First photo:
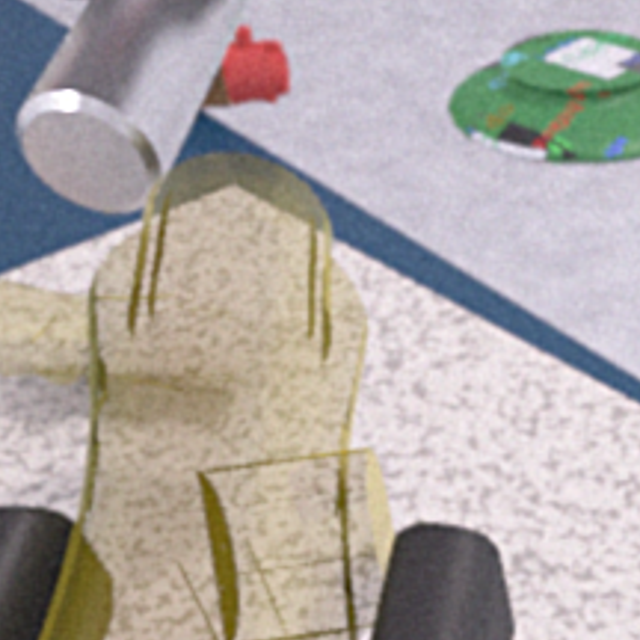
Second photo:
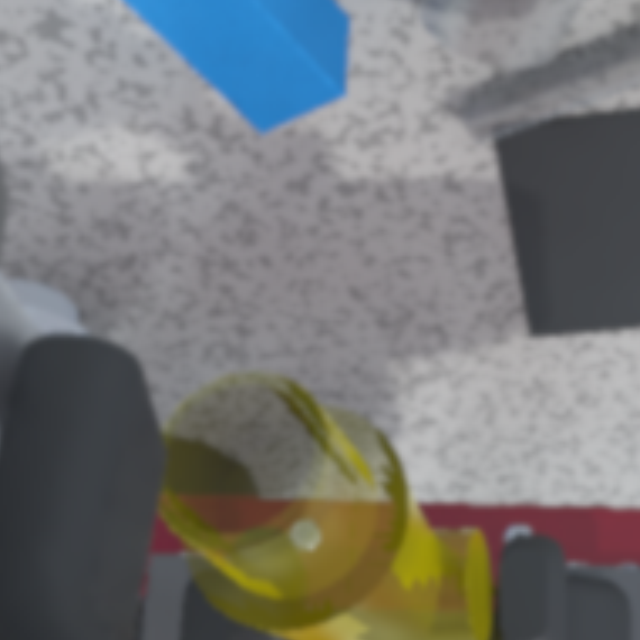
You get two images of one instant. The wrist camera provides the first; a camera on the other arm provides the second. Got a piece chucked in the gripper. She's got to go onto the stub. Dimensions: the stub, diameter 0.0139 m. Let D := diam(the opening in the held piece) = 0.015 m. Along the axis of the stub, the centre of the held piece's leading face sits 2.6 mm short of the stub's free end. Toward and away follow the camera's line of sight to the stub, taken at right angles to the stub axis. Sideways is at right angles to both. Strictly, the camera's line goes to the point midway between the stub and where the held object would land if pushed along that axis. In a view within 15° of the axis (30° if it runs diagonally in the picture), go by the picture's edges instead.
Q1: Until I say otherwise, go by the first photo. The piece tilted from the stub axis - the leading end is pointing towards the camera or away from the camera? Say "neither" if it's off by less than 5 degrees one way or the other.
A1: Away

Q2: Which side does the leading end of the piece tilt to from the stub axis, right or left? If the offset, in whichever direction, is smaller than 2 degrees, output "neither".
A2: Left
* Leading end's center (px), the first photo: (239, 232)
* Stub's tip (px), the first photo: (86, 161)
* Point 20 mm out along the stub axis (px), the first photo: (10, 300)
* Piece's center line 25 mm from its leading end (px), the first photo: (226, 398)
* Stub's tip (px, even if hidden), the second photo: (71, 509)
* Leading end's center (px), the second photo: (237, 457)
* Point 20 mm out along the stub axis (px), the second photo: (121, 562)
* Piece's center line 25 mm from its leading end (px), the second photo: (323, 542)
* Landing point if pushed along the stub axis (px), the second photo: (233, 448)
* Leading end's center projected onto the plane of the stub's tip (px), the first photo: (246, 215)

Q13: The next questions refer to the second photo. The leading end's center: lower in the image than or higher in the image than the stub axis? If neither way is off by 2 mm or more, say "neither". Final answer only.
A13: Higher
